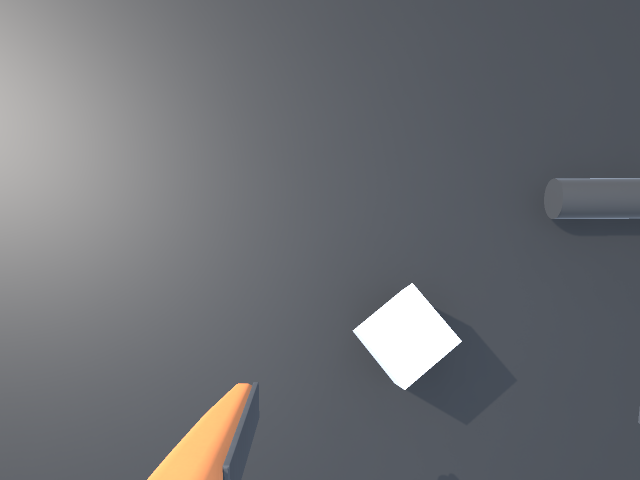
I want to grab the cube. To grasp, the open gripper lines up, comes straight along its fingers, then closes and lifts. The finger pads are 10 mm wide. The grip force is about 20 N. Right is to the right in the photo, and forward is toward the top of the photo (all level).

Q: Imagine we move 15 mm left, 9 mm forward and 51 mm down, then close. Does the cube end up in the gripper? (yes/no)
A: no

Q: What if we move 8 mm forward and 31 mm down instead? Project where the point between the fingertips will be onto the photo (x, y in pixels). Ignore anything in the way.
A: [423, 364]

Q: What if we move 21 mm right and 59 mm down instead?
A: [464, 382]
